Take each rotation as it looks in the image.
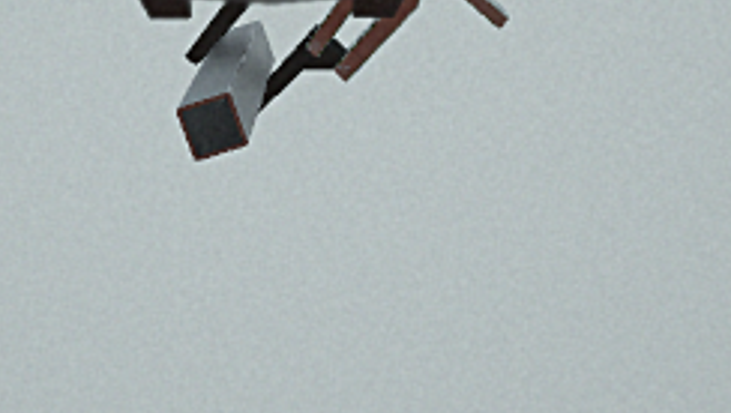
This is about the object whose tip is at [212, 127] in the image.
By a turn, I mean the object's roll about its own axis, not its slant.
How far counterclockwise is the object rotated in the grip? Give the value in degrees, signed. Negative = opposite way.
-30
